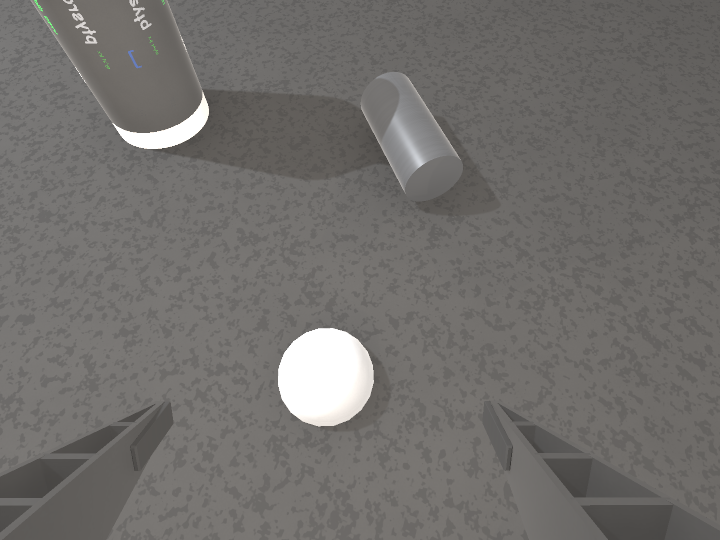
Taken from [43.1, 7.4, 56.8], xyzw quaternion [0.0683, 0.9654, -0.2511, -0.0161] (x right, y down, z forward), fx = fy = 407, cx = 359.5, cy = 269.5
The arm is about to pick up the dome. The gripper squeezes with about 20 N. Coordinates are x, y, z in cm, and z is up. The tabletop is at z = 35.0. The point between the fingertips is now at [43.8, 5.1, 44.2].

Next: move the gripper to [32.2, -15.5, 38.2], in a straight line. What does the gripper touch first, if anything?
The rod
